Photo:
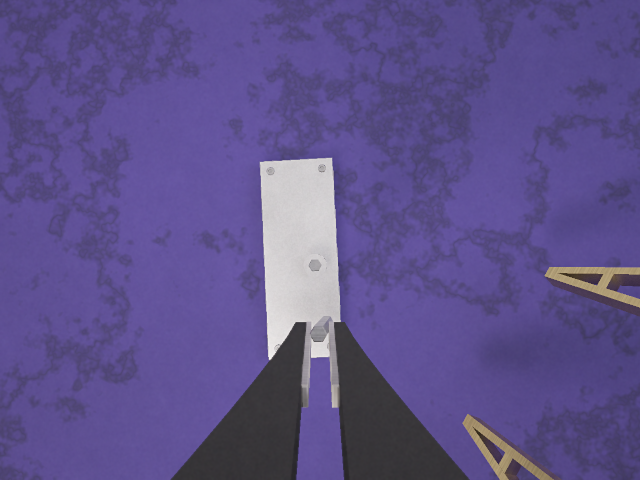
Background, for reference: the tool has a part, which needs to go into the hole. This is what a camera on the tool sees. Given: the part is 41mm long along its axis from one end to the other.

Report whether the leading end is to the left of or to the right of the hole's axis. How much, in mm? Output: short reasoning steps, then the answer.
Leading end at (327, 322), hole at (315, 265)
Gap along the axis ≈ 22.0 mm
Pushed straight in, it lands at (327, 313)
Its miss has a component of 12.4 px right
Scale that way ≈ 2.12 px/mm
Offset = 12.4 / 2.12 = 5.8 mm
So: right, 5.8 mm
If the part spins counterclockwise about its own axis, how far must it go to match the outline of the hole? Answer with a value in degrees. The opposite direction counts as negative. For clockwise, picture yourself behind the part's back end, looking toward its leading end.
3
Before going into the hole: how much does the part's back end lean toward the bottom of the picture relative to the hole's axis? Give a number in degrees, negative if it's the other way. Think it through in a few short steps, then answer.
Leading end at (327, 322)
30 mm back along its center line: (321, 330)
If it were straight, that would be at (326, 337)
The difference has a component of 7.7 px toward the top of the picture
At about 3.04 px/mm, that's 7.7 / 3.04 = 2.5 mm
Its back end leans asin(2.5 / 30) = 5° that way, so its leading end points toward the bottom of the picture
So: -5
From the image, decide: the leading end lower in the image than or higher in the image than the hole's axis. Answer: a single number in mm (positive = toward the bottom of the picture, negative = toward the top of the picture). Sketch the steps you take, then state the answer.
Leading end at (327, 322), hole at (315, 265)
Gap along the axis ≈ 22.0 mm
Pushed straight in, it lands at (327, 313)
Its miss has a component of 48.4 px toward the bottom of the picture
Scale that way ≈ 2.13 px/mm
Offset = 48.4 / 2.13 = 22.7 mm
So: 22.7
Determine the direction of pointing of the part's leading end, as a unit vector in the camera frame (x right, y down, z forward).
[0.08, 0.12, 0.99]
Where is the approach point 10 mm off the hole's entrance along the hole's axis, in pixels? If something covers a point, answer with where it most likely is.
(314, 265)
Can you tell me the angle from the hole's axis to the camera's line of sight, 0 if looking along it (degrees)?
3 degrees
